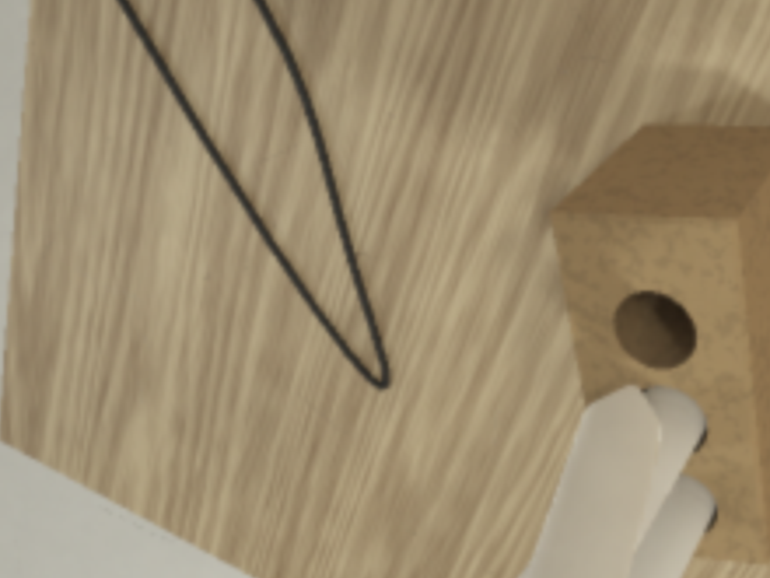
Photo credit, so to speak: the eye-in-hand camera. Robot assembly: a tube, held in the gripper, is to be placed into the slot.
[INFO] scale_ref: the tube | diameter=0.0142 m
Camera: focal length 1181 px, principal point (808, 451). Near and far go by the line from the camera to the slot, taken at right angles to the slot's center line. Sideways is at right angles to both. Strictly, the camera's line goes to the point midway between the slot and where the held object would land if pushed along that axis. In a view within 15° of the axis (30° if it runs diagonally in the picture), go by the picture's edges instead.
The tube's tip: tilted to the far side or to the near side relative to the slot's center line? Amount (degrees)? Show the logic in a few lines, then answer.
Tip at (632, 393)
50 mm back along its center line: (582, 563)
If it were straight, that would be at (515, 561)
The difference has a component of 29.8 px to the near side
At about 4.69 px/mm, that's 29.8 / 4.69 = 6.4 mm
Its back end leans asin(6.4 / 50) = 7° that way, so its tip points to the far side
So: far side, 7°

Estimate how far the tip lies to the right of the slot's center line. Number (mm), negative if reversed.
3.3

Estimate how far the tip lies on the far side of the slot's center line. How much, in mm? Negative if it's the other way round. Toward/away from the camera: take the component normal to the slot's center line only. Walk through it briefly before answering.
Tip at (632, 393), slot at (654, 331)
Gap along the axis ≈ 14.4 mm
Pushed straight in, it lands at (658, 356)
Its miss has a component of 18.8 px to the far side
Scale that way ≈ 4.24 px/mm
Offset = 18.8 / 4.24 = 4.4 mm
So: 4.4
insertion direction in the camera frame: [0.23, -0.54, 0.81]
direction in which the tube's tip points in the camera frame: [0.02, -0.55, 0.84]
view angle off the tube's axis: 32°
